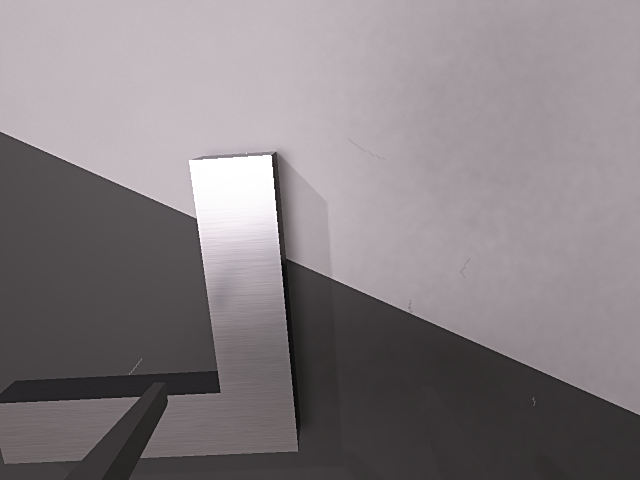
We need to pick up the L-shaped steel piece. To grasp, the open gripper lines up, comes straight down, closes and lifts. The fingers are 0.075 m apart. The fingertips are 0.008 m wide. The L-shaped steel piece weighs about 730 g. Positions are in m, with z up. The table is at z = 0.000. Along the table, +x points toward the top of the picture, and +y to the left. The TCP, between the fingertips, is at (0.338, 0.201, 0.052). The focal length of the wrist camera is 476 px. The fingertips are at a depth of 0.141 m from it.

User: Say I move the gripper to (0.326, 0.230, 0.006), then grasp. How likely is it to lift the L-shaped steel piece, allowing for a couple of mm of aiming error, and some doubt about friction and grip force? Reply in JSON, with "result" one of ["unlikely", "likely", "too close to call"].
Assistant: {"result": "likely"}
